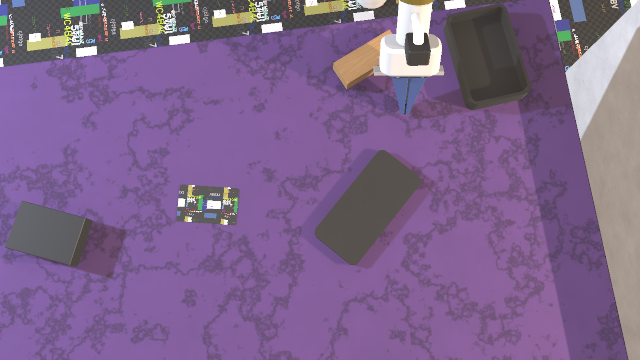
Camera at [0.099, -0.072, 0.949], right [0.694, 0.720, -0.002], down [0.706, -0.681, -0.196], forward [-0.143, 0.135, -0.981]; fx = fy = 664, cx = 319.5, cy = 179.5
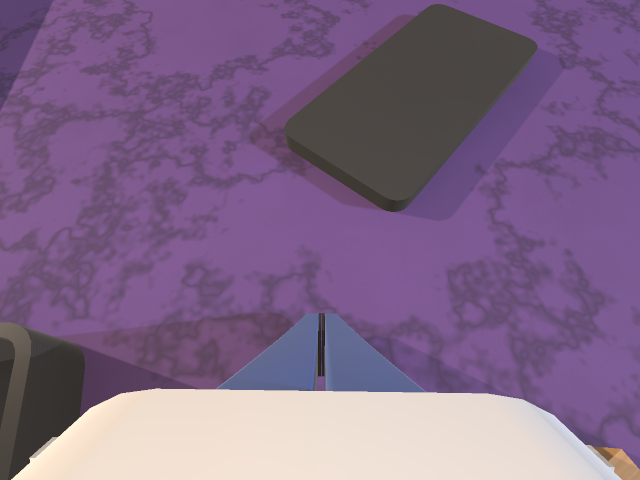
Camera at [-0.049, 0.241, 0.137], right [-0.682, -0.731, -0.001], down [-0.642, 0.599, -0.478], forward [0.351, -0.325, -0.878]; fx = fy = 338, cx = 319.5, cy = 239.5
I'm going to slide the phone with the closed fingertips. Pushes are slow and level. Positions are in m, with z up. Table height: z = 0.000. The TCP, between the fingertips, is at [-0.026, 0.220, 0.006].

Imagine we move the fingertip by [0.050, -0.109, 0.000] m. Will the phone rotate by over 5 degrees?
No

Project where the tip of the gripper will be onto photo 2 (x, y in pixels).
[405, 126]

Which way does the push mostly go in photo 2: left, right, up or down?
up

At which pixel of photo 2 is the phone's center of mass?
[419, 89]

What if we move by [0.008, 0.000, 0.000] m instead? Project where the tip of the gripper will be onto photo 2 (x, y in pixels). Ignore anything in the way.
[307, 317]
